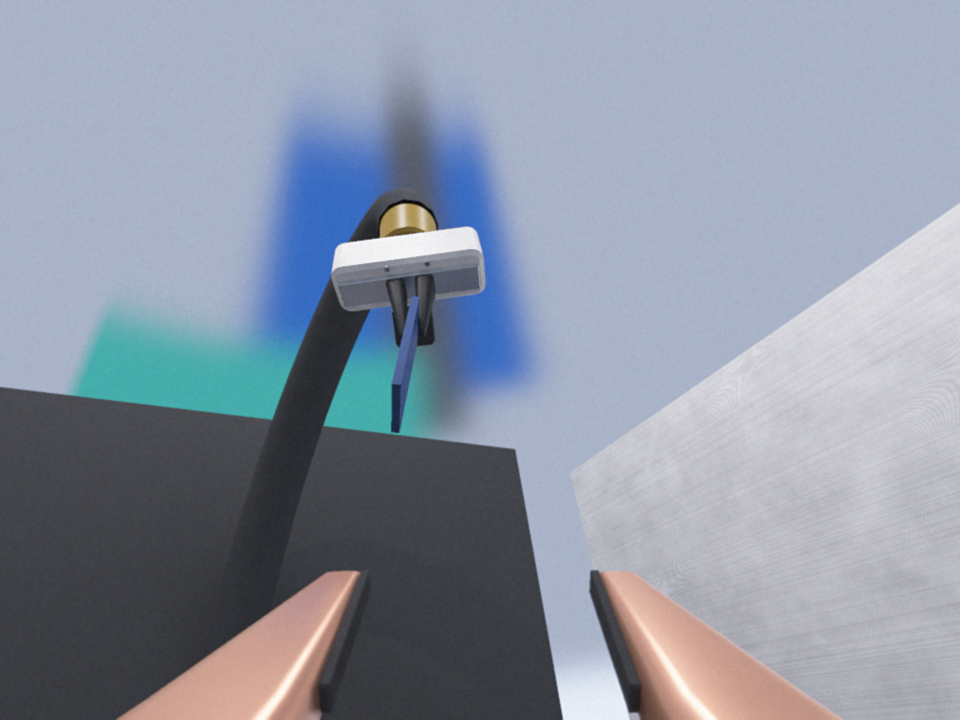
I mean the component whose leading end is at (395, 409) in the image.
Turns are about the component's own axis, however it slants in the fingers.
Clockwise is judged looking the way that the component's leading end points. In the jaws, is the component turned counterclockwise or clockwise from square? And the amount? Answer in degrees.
Counterclockwise, 11.7°
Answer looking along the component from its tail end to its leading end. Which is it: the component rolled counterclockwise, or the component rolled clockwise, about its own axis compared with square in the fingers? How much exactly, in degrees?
Counterclockwise, 11.7°
